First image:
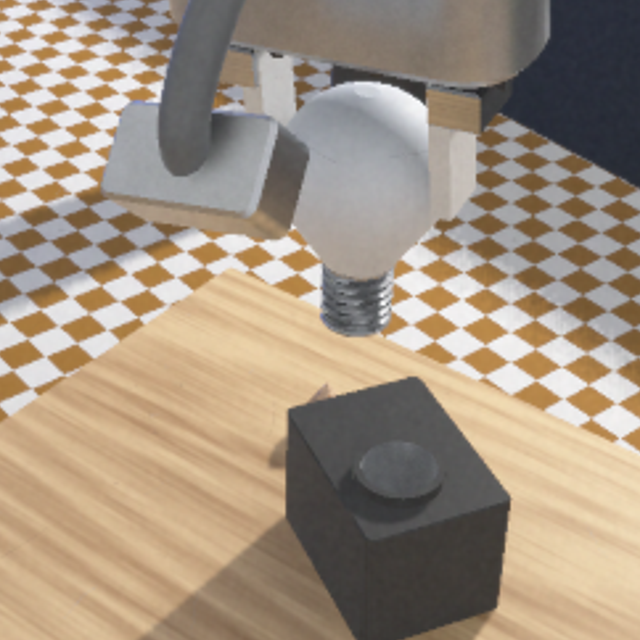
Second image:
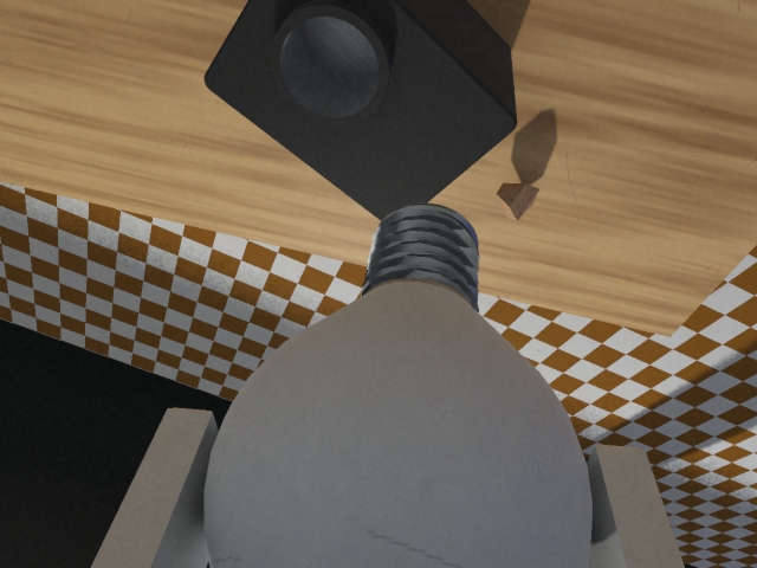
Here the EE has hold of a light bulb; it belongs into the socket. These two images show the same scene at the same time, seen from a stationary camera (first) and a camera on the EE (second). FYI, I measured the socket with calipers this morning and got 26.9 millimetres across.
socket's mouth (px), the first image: [399, 466]
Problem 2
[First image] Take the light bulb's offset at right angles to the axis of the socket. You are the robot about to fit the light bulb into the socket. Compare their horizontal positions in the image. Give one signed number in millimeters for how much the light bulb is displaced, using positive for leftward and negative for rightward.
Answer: +18.3 mm
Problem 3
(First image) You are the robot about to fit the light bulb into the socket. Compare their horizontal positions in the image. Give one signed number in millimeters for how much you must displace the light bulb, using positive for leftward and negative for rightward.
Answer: -18.3 mm
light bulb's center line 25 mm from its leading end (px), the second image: [416, 321]
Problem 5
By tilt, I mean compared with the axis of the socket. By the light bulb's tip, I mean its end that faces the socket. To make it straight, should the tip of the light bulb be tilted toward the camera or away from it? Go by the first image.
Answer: The tip should be tilted 2° away from the camera.
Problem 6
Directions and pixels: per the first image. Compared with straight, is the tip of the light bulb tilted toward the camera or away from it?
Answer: The tip is tilted 2° toward the camera.
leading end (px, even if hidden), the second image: [426, 242]
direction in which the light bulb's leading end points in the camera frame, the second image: [0.15, -0.72, 0.68]
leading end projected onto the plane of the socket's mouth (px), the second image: [436, 160]
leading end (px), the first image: [355, 318]
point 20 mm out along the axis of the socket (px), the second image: [311, 104]
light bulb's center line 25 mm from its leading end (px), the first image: [358, 259]
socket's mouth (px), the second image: [329, 70]
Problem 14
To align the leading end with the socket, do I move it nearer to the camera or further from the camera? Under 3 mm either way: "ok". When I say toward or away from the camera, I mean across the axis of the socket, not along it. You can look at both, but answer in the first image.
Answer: nearer
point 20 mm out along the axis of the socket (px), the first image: [402, 423]
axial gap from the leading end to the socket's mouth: 38.2 mm
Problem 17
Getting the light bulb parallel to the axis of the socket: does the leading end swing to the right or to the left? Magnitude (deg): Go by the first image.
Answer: right, 1°
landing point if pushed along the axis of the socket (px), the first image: [352, 400]
